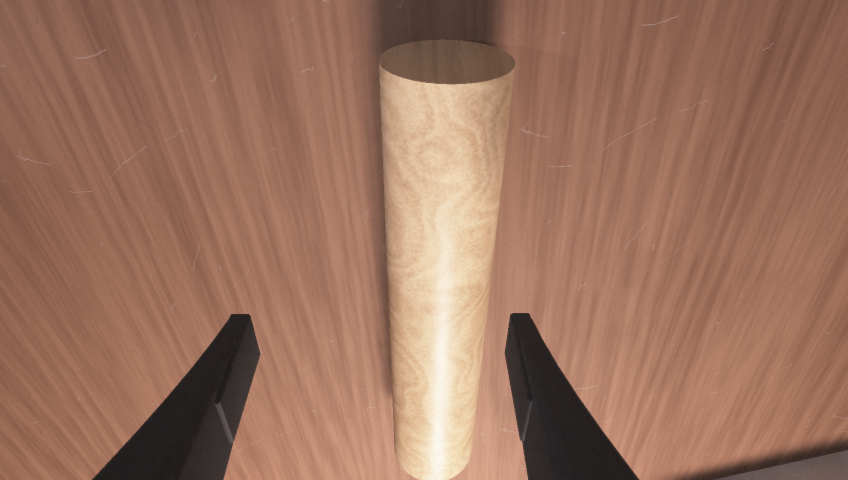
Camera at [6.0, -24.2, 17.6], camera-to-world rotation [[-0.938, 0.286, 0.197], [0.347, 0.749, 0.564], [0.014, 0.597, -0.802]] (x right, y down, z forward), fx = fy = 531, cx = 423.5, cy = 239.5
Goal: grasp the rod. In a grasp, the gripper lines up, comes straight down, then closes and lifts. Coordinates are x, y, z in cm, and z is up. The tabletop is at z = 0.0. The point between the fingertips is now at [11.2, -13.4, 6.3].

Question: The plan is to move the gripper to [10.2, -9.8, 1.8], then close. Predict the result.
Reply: It's held firmly, and lifts cleanly.

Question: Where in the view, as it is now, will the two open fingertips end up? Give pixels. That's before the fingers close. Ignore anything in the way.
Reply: [349, 303] and [536, 302]

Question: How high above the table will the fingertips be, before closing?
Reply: 1.8 cm

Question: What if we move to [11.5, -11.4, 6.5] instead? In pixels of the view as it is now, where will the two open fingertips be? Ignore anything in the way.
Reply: [278, 381] and [513, 380]

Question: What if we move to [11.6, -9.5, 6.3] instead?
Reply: [305, 410] and [525, 409]

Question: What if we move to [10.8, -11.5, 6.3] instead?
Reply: [297, 370] and [533, 369]

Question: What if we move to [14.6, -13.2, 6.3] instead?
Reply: [166, 366] and [406, 365]

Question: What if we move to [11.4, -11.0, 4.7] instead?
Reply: [297, 345] and [512, 344]

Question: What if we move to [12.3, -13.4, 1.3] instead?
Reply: [262, 244] and [460, 244]
